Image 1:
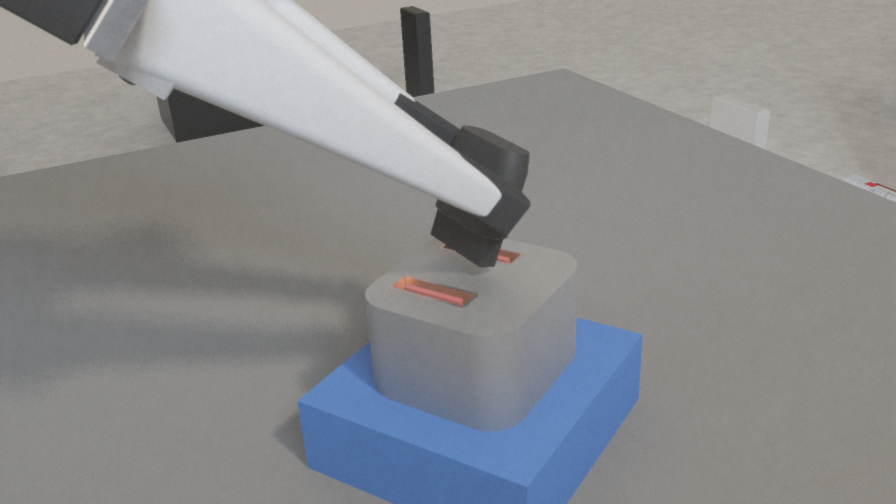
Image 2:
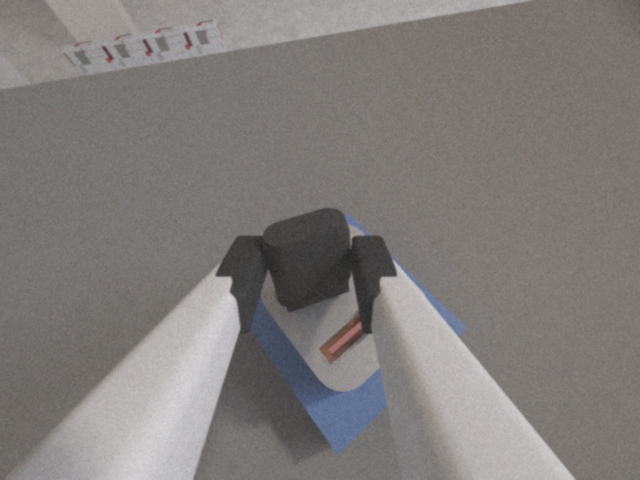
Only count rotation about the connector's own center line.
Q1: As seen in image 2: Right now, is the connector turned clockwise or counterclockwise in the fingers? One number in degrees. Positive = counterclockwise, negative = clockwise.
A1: +19
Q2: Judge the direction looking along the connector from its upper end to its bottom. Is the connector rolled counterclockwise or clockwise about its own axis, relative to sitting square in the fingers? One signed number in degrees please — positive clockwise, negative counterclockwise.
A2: -19
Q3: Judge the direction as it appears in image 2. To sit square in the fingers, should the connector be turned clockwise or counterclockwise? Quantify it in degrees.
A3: 19° clockwise
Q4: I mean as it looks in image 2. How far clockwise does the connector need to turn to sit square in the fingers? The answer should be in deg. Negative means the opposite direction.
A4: +19
